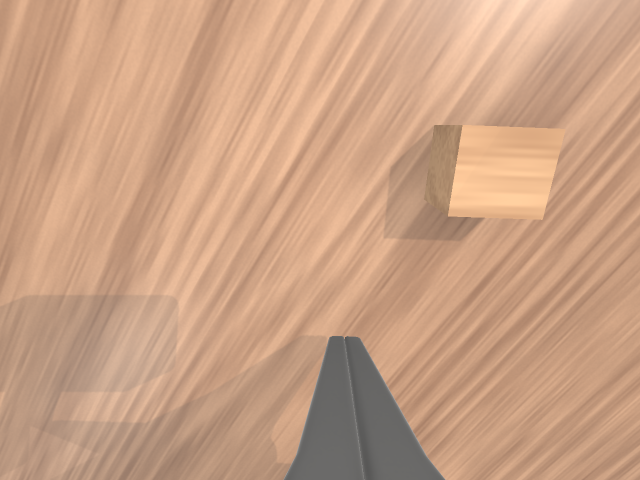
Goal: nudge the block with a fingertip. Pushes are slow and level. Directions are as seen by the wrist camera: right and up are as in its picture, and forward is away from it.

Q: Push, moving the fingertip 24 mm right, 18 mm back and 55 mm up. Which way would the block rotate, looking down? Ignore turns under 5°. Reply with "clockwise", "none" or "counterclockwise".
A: clockwise
